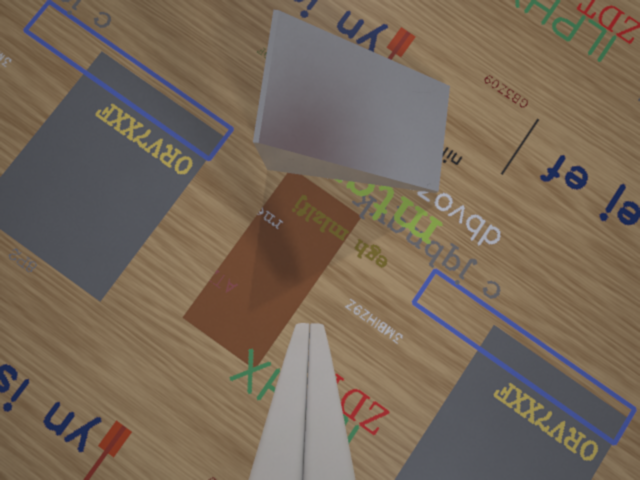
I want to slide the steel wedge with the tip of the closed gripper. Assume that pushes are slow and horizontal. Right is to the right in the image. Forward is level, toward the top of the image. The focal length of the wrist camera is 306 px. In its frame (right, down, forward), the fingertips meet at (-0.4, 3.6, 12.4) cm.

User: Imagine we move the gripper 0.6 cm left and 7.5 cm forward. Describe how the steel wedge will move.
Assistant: It slides, and turns clockwise by about 10° (seen from above).

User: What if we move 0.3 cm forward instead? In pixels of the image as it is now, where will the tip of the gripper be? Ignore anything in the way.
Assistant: (309, 321)

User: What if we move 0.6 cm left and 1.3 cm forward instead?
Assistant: (294, 298)

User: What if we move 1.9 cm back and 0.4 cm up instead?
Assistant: (309, 381)
